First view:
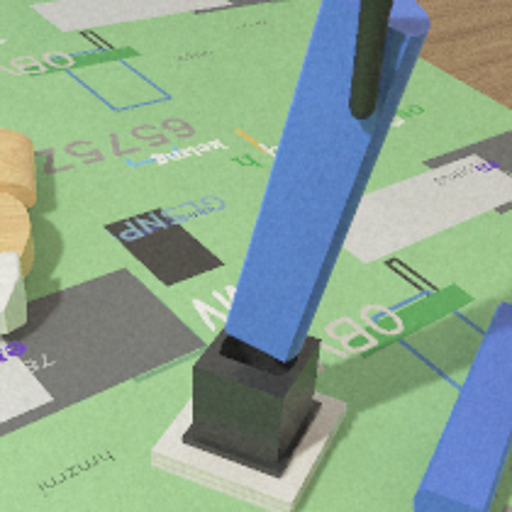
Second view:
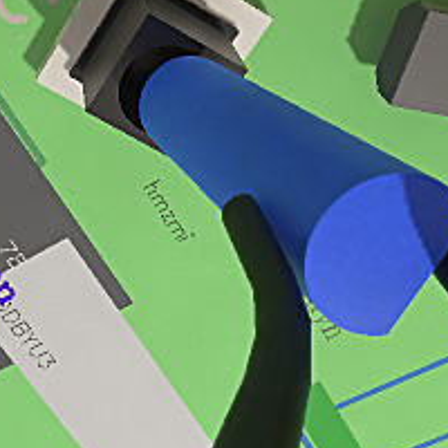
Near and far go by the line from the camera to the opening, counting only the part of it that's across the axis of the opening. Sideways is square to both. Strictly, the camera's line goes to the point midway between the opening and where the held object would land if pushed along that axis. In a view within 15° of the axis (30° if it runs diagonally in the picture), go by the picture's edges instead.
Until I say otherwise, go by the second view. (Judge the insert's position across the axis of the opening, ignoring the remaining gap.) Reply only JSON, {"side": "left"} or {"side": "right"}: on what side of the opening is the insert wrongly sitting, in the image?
{"side": "right"}

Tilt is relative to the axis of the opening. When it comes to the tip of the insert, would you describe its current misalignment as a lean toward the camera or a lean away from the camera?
Away

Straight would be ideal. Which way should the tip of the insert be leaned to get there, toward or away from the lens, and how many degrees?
Toward the lens, 6°

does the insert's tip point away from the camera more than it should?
yes

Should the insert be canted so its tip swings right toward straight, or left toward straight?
Right

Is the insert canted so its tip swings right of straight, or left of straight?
Left
